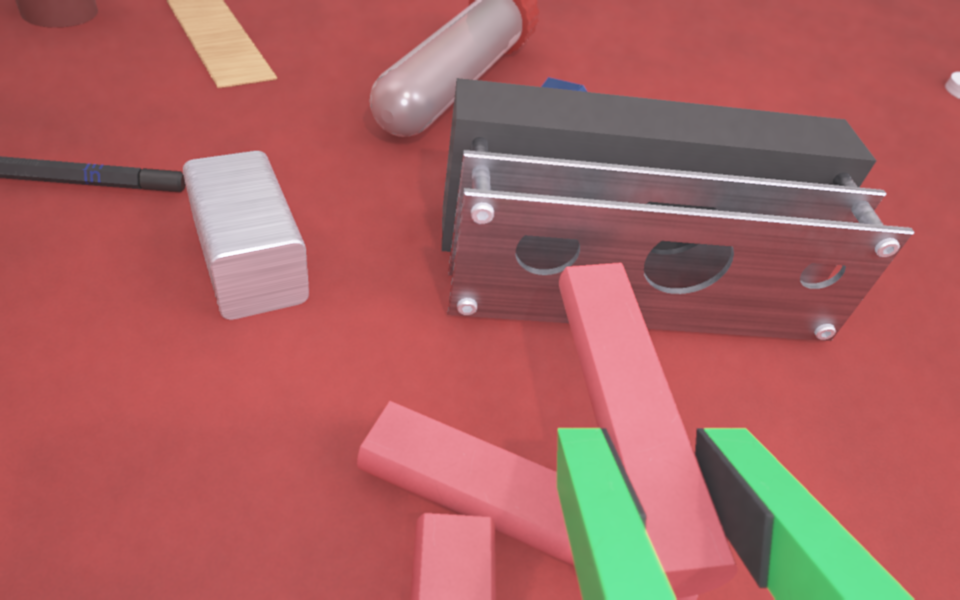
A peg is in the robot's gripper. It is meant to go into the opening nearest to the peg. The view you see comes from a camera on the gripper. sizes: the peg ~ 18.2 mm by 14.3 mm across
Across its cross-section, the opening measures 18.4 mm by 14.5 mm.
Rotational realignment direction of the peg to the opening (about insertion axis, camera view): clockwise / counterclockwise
clockwise
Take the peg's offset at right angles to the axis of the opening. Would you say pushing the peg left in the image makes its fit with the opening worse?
No
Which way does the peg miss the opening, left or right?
right
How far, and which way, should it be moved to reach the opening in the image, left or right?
10.7 mm left
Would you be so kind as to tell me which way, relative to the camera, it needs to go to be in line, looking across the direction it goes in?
Toward the camera
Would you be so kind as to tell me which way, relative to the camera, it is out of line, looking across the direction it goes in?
Away from the camera
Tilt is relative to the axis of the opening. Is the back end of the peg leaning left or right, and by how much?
Right, 5°
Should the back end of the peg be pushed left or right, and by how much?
Left, 5°
